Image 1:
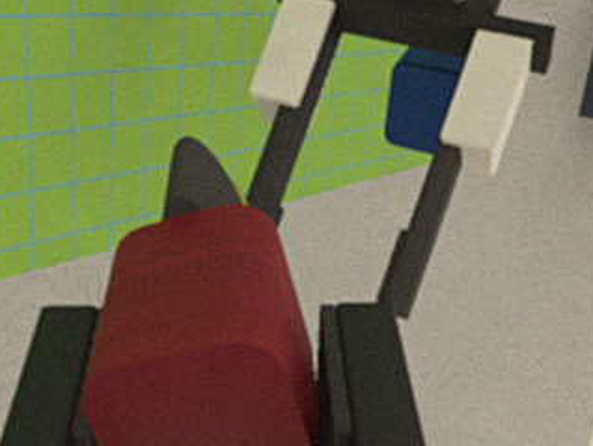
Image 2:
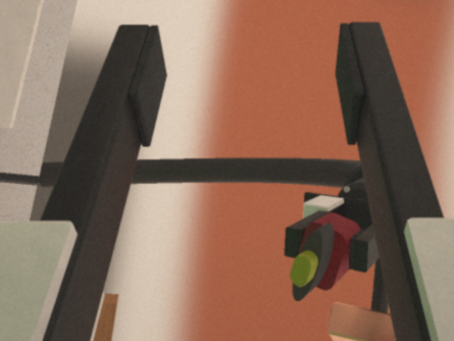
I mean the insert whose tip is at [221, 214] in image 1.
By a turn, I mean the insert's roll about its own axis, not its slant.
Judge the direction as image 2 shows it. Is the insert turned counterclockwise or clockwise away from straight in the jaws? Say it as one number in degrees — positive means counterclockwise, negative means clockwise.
-15.1

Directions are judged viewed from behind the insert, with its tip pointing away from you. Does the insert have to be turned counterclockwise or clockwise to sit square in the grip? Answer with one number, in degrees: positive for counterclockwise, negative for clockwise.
-15.1

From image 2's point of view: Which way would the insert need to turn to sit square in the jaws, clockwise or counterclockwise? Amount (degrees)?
counterclockwise, 15.1°
